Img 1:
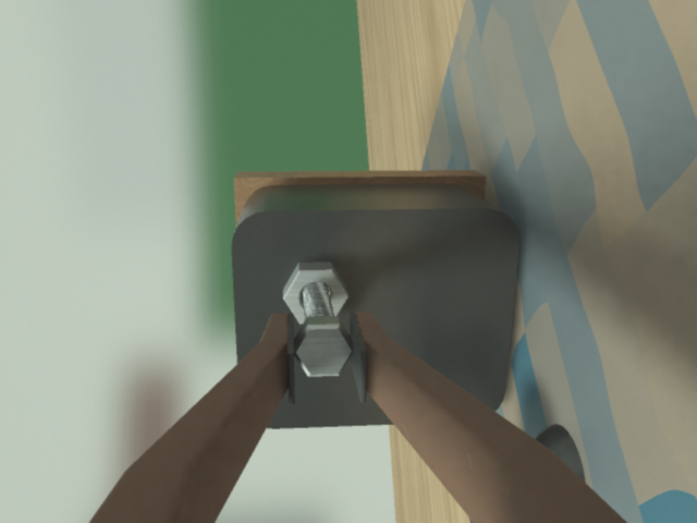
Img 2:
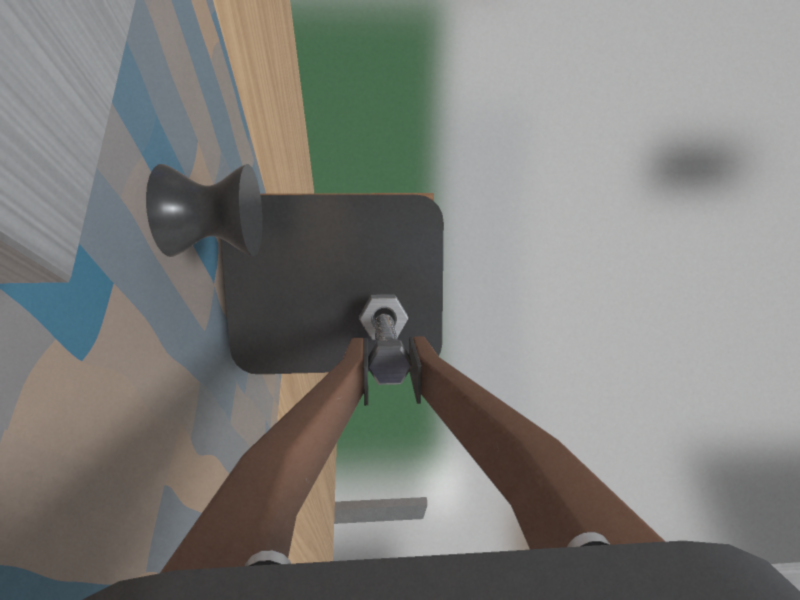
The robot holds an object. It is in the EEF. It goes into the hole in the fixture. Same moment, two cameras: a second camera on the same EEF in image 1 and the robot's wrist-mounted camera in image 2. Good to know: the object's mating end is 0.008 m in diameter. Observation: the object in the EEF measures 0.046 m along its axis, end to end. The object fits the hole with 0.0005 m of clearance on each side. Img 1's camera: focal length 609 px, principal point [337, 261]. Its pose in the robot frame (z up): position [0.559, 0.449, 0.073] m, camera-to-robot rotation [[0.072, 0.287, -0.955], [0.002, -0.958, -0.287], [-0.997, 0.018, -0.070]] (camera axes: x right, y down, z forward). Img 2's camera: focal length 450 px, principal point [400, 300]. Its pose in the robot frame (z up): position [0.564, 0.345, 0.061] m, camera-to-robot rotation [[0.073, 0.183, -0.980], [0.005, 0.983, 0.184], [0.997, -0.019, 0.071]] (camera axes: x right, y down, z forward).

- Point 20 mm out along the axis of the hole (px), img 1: [319, 323]
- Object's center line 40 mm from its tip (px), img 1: [322, 341]

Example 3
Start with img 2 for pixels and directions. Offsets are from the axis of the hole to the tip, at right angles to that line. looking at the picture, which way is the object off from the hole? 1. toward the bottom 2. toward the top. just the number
1
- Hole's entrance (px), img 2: [383, 319]
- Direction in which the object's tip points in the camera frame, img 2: [-0.07, -0.24, 0.97]
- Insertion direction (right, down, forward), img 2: [-0.07, -0.18, 0.98]
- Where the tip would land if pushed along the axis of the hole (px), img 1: [316, 292]
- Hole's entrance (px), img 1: [316, 297]
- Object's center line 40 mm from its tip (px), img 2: [388, 358]

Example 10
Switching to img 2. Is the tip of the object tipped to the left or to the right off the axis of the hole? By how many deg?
0 degrees

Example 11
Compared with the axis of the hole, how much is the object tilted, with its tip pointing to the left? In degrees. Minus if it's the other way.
0
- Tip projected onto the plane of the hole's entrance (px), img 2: [384, 323]
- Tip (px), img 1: [316, 293]
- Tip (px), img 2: [384, 323]

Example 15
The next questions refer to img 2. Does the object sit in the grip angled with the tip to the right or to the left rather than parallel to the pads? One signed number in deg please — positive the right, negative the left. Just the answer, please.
0

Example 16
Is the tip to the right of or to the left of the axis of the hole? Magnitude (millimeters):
0 mm
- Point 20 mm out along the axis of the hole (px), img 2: [386, 331]

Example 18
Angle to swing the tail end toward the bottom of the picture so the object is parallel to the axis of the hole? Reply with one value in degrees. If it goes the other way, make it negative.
-3

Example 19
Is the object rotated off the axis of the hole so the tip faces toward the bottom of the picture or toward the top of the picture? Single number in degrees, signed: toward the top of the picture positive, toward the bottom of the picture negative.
3

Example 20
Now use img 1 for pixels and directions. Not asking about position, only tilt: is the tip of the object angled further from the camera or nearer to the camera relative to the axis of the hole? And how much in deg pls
Further, 3 degrees

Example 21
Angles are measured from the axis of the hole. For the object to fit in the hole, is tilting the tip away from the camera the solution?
No
